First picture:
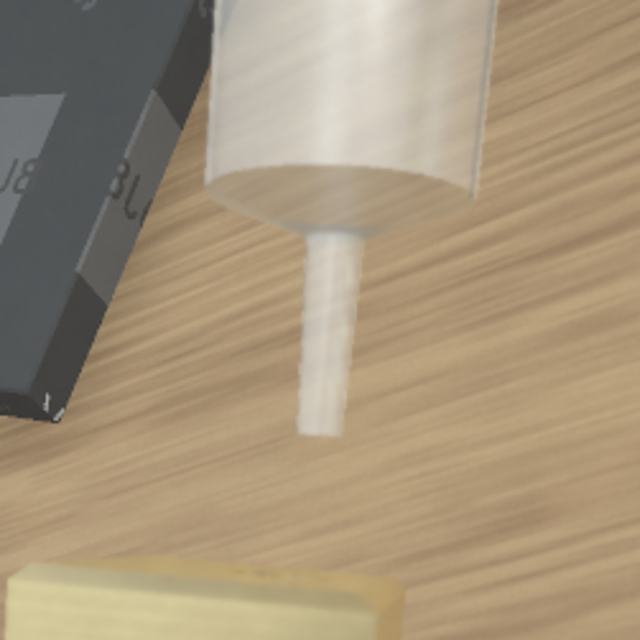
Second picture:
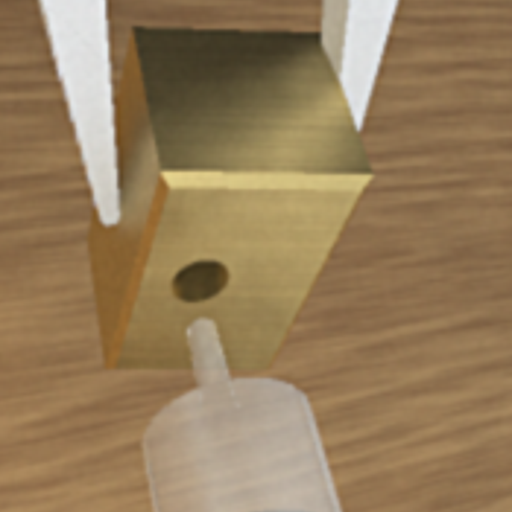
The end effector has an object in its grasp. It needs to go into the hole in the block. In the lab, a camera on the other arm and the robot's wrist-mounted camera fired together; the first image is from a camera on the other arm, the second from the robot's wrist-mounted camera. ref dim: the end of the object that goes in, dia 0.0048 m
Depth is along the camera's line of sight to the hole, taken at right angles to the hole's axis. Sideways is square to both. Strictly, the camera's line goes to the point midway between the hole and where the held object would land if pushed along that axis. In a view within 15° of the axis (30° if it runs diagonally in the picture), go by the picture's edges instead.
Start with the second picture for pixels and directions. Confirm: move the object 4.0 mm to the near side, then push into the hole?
Not yet. That move goes the wrong way. Move the object 4.0 mm to the far side. Then guide it straight in.
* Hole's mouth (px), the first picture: (280, 575)
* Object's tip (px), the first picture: (319, 435)
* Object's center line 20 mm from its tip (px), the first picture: (340, 177)
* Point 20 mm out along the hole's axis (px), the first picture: (301, 341)
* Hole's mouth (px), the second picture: (199, 281)
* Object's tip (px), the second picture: (200, 328)
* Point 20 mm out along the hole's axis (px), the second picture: (221, 386)
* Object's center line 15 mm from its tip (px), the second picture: (220, 411)
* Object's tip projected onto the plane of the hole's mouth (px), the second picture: (188, 265)
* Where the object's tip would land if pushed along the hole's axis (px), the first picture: (305, 579)
